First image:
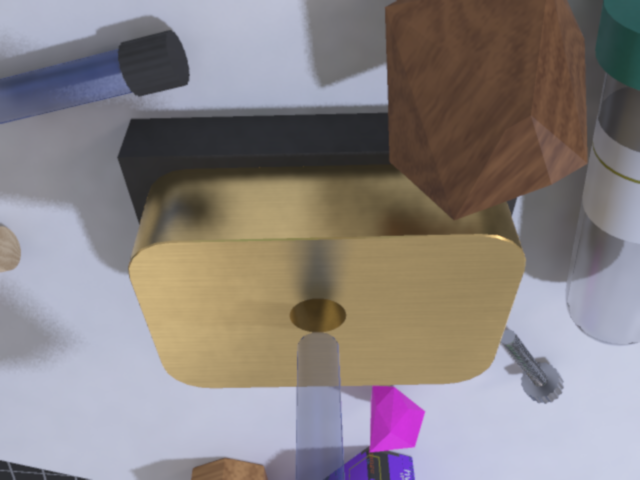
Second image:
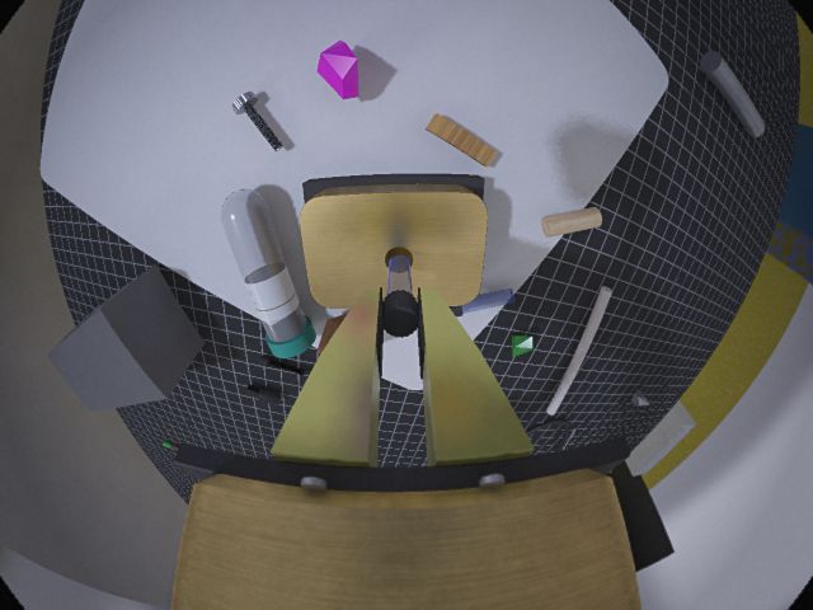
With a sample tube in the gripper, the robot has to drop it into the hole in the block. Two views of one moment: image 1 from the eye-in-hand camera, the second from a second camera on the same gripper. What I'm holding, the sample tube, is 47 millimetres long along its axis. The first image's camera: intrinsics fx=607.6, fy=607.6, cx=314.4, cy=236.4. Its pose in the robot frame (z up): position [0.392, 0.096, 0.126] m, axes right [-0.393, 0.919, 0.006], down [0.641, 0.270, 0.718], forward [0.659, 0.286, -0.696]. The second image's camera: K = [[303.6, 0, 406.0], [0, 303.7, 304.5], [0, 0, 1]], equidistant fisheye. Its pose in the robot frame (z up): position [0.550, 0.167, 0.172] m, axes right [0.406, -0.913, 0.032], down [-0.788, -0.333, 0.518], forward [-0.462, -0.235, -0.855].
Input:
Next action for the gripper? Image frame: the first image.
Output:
It's lined up and straight, so push it straight in.
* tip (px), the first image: (318, 343)
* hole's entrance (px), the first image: (317, 316)
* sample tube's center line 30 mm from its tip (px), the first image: (319, 470)
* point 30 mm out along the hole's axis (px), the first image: (319, 435)
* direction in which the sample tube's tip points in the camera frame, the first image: [-0.01, -0.72, 0.70]
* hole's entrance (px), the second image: (399, 260)
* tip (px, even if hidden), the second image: (399, 263)
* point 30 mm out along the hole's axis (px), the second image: (399, 290)
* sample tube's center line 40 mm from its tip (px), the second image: (400, 311)
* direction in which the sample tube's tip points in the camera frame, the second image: [-0.03, -0.52, 0.85]
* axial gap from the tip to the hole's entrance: 0.69 cm
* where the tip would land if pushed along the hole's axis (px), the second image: (399, 257)
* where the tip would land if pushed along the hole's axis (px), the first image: (317, 318)
